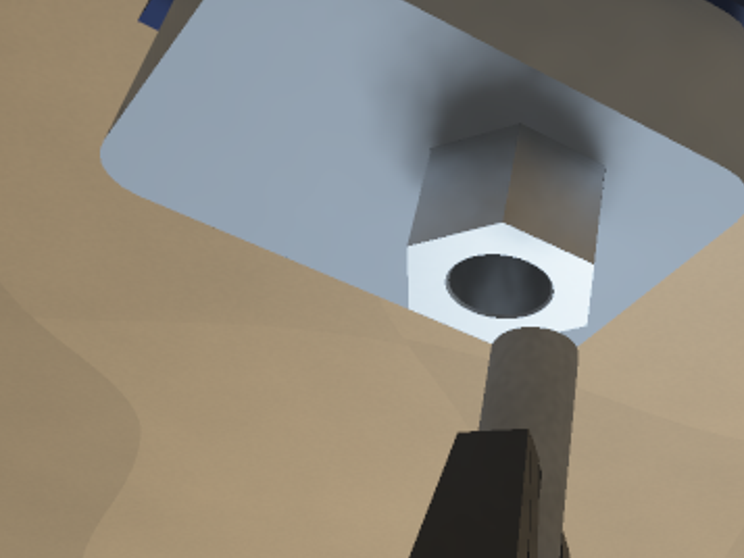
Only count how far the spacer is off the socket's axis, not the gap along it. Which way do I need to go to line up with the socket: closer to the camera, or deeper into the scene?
Deeper into the scene.

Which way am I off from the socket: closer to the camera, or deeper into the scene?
Closer to the camera.

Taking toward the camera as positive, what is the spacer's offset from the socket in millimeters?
4.4 mm

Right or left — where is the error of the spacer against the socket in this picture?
Right

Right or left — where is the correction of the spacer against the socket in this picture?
Left

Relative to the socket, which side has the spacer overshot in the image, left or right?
Right
